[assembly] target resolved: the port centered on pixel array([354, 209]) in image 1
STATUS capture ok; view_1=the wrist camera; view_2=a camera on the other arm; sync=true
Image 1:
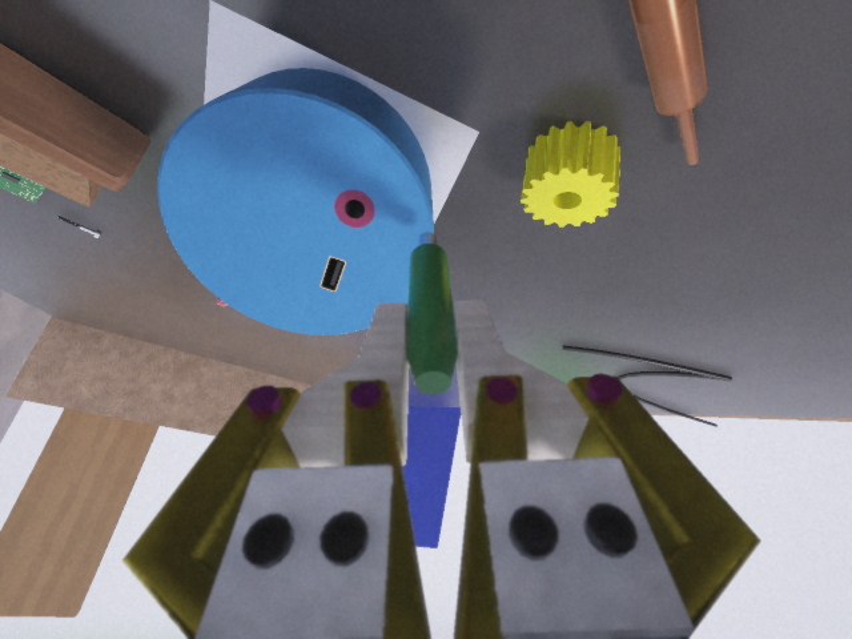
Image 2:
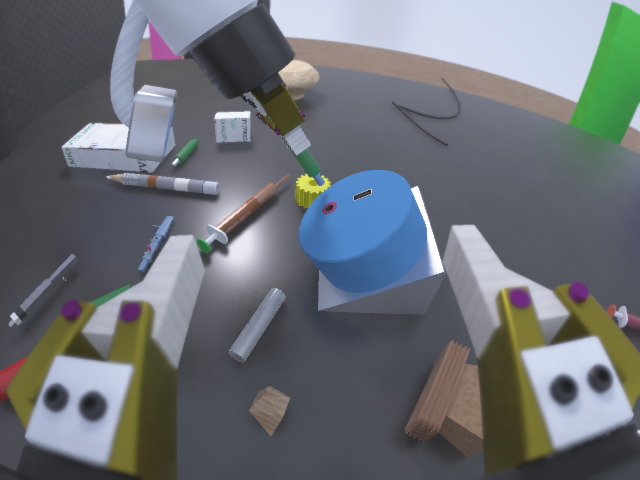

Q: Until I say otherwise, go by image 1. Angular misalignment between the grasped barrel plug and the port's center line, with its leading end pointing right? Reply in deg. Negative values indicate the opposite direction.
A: 0

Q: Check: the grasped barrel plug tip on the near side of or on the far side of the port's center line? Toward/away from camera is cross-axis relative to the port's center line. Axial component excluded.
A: far side

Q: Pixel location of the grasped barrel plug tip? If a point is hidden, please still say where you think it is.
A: (427, 239)

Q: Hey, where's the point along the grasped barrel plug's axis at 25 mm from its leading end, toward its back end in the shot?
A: (429, 292)

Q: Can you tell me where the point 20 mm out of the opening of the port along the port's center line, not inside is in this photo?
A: (343, 244)

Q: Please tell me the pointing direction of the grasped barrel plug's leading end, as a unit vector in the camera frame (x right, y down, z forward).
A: [-0.02, -0.64, 0.77]

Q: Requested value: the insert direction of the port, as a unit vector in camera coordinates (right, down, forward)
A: [-0.02, -0.64, 0.77]

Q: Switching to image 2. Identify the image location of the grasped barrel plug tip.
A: (322, 184)

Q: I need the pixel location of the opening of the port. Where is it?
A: (329, 208)

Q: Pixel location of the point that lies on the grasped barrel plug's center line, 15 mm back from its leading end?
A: (311, 168)

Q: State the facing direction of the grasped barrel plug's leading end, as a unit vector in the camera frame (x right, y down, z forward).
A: [0.48, 0.63, 0.61]

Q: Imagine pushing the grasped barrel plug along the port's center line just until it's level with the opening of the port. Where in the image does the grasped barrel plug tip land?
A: (326, 190)

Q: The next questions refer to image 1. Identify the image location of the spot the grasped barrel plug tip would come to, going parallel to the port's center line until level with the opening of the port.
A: (427, 228)
